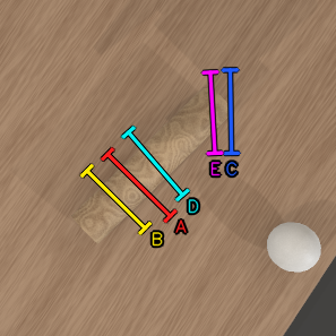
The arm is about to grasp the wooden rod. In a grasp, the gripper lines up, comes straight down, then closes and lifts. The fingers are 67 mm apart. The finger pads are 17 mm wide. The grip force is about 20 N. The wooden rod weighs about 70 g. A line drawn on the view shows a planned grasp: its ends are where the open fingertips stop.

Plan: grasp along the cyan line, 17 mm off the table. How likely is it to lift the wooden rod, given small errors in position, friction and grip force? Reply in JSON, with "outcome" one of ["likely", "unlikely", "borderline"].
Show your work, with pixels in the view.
Open fingertips: [128, 132] and [182, 194]
Way in: clear.
The fingers overlap it by 14 mm from their tips.
Width at the pads: 31 mm
Once gripped, the pads press on it about 5° from head-on.
Weight: about 70 g
Center of mass: [151, 165], 3 mm horizontally from the middle of where it's gripped
The pads can hold that.
Answer: {"outcome": "likely"}
